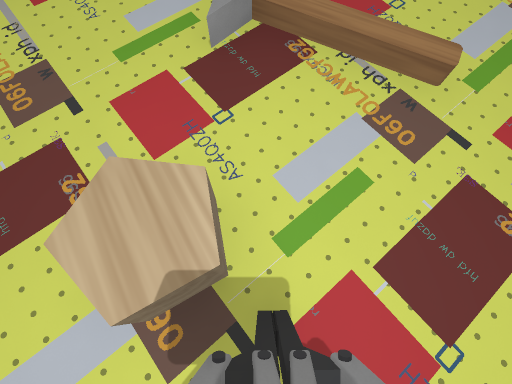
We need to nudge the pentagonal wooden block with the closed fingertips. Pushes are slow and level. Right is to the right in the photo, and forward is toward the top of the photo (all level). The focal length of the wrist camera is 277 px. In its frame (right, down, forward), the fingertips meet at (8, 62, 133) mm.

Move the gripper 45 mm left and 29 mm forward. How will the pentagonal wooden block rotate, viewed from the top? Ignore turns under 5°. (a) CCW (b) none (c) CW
b

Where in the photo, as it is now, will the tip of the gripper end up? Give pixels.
(185, 259)
